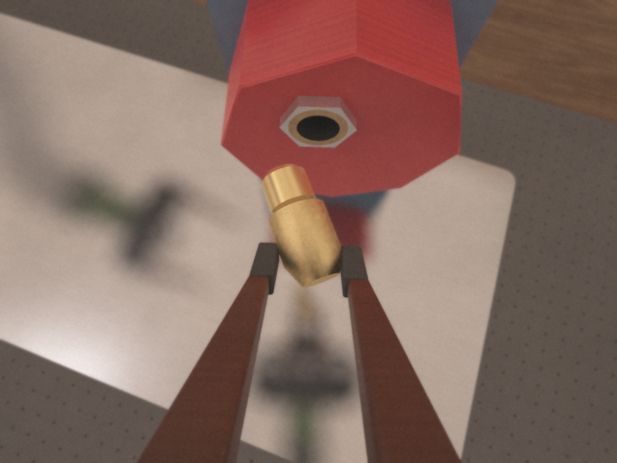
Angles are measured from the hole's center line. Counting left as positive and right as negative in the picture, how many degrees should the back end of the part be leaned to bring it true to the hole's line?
22°
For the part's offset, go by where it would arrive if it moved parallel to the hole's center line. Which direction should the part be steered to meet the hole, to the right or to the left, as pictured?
It should be steered to the right.
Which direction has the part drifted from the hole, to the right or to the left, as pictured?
It has drifted to the left.
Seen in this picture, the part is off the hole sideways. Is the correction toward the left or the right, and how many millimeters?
Toward the right, 11.2 mm
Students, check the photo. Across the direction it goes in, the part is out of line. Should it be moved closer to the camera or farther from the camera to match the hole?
Farther
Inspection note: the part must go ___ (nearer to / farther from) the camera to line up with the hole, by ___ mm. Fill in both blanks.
Farther from, 2.7 mm
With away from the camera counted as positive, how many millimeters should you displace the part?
2.7 mm
